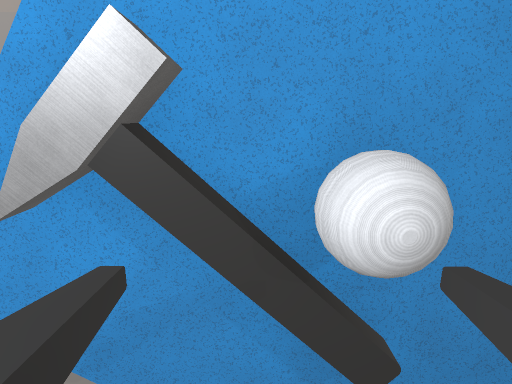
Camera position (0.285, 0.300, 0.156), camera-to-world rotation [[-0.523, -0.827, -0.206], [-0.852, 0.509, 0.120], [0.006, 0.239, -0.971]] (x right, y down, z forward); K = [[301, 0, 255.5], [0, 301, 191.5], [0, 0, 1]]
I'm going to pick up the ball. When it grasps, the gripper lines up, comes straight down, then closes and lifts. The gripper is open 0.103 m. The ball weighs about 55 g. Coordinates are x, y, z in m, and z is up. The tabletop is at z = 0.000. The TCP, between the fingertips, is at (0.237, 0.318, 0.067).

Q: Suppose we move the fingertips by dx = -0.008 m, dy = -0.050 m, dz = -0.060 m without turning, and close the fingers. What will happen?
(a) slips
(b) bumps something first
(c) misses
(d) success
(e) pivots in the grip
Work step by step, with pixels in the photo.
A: Open fingertips: (265, 181) and (468, 181)
Their height above the table: 0.007 m
Way in: clear.
The fingers overlap it by 0.048 m from their tips.
Width at the pads: 0.054 m
Once gripped, the pads press on it about 10° from head-on.
Weight: about 55 g
Center of mass: (378, 213), 0.010 m horizontally from the middle of where it's gripped
The pads can hold that.
Answer: d
